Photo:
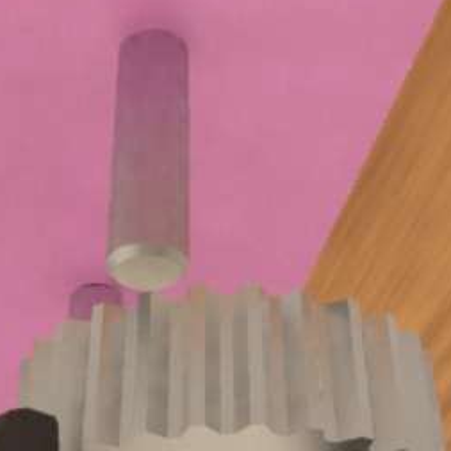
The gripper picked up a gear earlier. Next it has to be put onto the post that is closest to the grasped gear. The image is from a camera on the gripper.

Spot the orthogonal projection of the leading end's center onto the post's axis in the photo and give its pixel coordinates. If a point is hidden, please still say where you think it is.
(143, 408)
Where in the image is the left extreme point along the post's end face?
(113, 273)
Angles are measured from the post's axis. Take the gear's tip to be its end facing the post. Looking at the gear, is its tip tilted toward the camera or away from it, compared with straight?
toward
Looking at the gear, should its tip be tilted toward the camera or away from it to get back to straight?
away
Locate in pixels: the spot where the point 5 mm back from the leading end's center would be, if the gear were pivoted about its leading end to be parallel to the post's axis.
(228, 432)
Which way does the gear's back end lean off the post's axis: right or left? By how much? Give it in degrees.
1° left
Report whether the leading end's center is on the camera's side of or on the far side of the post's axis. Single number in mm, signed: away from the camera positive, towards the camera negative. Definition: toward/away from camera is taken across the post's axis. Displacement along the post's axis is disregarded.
-5.8
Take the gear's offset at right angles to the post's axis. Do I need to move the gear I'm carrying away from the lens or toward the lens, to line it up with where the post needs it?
I need to move it away from the lens.
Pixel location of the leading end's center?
(226, 382)
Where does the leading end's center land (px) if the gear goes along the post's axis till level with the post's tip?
(222, 245)
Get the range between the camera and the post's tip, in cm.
12.8 cm
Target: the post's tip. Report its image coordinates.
(147, 273)
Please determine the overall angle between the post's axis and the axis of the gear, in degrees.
2
